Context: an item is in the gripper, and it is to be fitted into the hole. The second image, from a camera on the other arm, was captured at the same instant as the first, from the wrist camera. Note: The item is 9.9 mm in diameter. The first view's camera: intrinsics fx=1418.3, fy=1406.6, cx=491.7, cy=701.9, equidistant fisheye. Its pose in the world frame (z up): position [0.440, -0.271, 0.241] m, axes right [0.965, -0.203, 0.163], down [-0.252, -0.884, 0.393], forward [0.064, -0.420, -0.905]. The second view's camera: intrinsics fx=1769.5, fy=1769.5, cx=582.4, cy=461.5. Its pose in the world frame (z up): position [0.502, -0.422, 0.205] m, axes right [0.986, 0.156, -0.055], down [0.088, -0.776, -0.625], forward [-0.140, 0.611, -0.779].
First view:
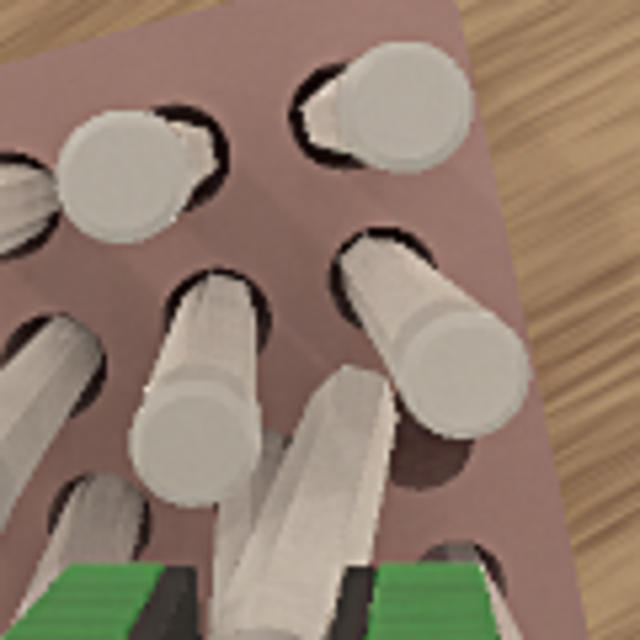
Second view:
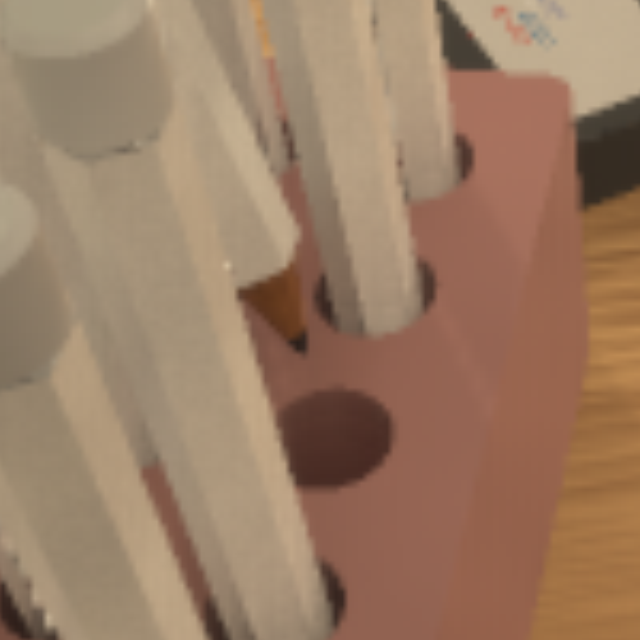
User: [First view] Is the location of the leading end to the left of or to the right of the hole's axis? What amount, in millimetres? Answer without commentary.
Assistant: 6.9 mm left

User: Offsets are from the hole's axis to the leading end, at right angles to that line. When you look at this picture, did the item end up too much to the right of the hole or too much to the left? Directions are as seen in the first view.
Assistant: left

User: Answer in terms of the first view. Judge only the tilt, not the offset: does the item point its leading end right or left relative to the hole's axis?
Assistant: Right

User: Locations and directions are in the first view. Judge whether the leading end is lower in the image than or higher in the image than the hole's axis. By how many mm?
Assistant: 8.8 mm higher

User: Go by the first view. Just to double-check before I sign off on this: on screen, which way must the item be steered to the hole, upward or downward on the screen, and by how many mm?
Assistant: Downward, 8.8 mm

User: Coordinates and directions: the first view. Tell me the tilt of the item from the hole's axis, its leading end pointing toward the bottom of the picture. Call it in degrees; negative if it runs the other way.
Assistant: -3

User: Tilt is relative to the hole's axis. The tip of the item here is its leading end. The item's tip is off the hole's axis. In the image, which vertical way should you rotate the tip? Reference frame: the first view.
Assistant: Down
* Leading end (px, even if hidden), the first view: (364, 375)
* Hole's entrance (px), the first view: (420, 439)
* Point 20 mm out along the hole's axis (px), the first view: (441, 477)
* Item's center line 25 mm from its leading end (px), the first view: (347, 428)
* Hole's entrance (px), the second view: (328, 438)
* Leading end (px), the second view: (304, 351)
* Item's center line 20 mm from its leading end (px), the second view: (235, 215)
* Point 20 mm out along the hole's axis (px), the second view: (292, 301)
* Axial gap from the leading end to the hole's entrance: 1.4 mm
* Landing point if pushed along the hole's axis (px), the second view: (306, 361)
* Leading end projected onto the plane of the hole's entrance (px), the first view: (364, 373)
